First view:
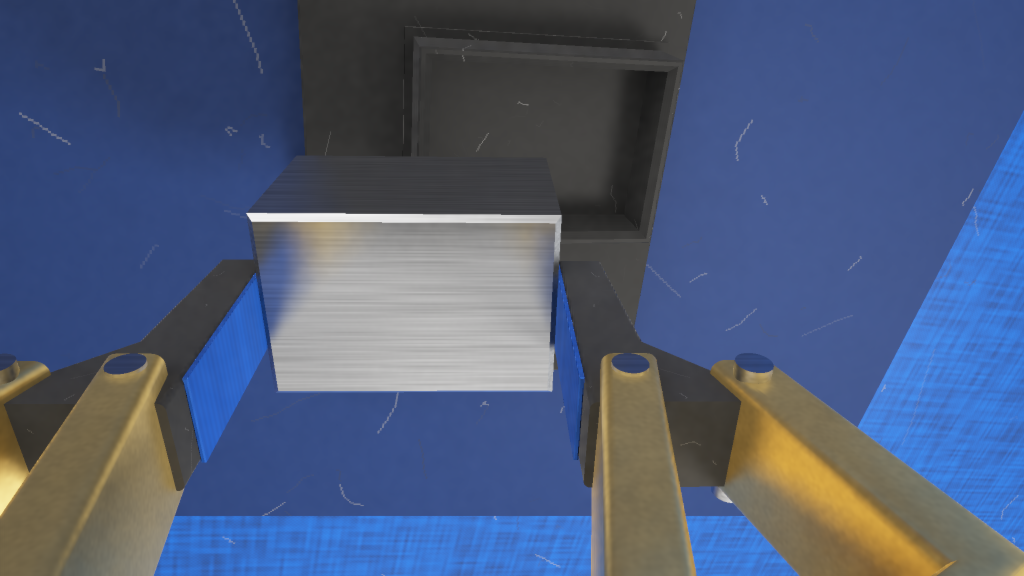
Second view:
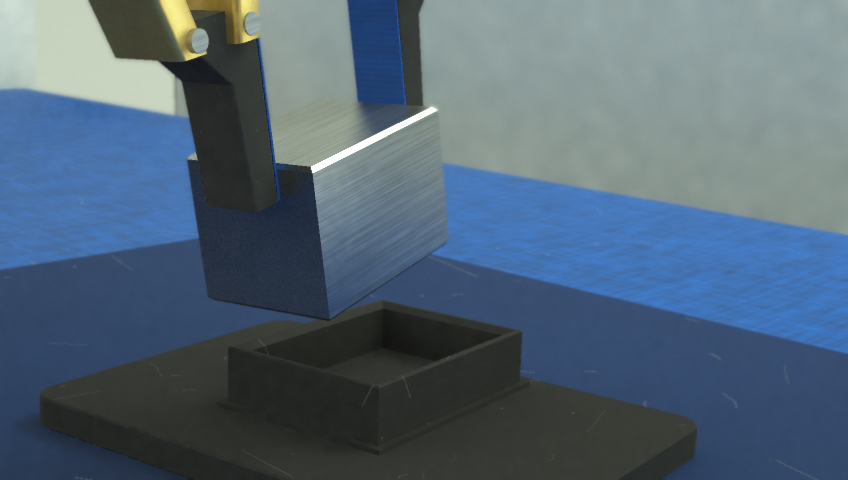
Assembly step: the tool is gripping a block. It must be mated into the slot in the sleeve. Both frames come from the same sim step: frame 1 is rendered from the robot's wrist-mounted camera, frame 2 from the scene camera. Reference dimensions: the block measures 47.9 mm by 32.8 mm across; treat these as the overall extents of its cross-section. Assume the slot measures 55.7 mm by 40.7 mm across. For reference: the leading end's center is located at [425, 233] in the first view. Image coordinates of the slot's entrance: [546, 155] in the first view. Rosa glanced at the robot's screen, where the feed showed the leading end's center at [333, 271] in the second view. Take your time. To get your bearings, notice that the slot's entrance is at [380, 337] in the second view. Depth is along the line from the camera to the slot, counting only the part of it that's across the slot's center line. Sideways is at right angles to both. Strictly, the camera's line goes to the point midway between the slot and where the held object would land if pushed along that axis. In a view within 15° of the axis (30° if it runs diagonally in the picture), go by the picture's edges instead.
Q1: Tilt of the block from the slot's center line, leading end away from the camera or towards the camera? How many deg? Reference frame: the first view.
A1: Away, 6°
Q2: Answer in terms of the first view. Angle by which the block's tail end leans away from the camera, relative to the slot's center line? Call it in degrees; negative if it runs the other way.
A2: -6
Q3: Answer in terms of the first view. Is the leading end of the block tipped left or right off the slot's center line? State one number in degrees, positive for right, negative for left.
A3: 9
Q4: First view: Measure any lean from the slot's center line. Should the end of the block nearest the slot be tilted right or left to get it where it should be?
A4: left
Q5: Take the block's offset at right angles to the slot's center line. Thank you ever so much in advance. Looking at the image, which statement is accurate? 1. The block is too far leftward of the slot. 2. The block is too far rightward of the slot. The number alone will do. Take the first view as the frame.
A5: 1
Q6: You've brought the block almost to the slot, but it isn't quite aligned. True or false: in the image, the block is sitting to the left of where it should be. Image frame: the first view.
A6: True
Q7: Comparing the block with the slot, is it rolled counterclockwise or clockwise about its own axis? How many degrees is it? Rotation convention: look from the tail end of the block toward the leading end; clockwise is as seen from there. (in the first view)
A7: Counterclockwise, 4°
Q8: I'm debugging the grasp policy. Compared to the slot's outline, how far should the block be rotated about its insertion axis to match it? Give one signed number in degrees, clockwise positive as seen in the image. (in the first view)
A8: 4°
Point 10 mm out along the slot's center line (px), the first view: [558, 168]
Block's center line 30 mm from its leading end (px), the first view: [411, 301]
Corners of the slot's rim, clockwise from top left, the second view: [245, 346], [383, 302], [507, 330], [376, 380]
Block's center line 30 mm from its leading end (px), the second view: [318, 144]
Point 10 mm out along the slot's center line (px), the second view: [381, 299]
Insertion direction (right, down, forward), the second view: [-0.03, 0.98, 0.21]
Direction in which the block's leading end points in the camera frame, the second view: [0.08, 0.93, 0.35]
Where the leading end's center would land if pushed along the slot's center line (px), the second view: [330, 374]
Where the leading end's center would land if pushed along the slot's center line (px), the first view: [414, 192]
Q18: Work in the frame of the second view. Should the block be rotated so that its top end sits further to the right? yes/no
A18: yes
